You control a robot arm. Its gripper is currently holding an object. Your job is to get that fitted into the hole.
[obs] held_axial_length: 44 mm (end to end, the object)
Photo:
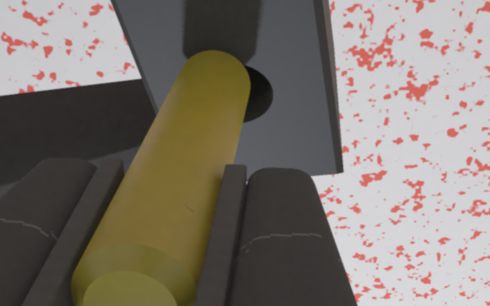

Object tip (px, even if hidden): [215, 80]
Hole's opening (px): [231, 94]
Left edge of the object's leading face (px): [190, 77]
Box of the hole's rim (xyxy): [190, 62, 273, 123]
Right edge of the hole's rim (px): [273, 98]
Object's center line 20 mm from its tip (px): [189, 150]
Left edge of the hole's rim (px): [189, 90]
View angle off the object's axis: 23 deg
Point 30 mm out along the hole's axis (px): [213, 292]
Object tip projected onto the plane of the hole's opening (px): [216, 74]
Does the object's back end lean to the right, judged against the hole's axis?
No
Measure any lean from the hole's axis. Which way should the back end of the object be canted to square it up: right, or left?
It should be canted right.
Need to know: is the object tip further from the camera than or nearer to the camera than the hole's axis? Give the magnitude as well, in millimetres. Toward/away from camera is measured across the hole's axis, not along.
3.4 mm nearer
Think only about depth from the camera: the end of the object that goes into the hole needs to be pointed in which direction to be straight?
Toward the camera
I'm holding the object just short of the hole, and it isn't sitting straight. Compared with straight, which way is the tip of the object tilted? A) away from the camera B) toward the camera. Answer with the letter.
A
